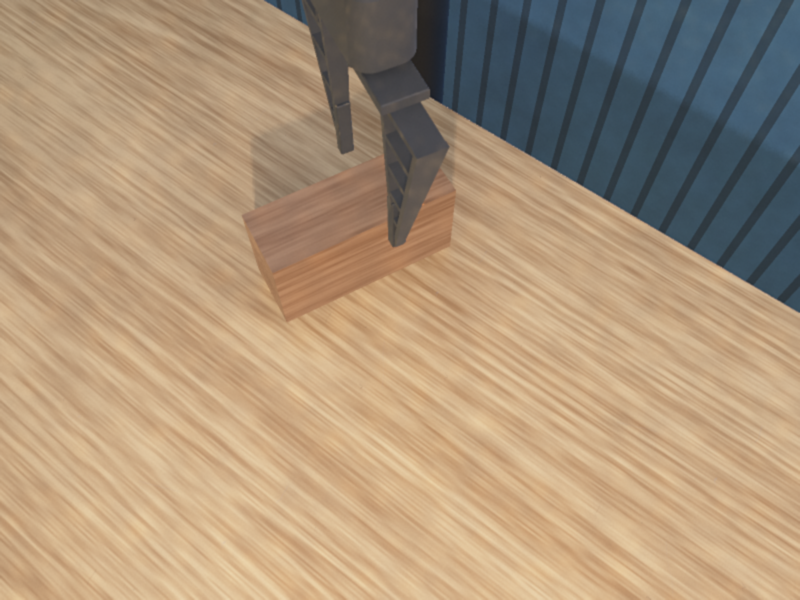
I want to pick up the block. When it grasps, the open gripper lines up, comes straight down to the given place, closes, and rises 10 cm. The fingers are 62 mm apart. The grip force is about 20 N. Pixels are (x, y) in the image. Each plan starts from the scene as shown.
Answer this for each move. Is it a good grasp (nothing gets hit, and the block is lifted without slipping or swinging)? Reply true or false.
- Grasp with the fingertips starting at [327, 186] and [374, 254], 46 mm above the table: true
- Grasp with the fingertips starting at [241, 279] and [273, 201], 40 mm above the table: false
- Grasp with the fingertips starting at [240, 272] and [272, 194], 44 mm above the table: false
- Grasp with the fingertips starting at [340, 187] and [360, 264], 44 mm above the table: true
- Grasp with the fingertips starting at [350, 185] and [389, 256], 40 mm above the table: true
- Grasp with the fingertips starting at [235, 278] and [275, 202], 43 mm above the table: false
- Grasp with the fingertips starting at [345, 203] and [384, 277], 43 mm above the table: false
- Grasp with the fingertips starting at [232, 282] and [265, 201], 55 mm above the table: false
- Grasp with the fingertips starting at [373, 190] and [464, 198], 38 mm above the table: false
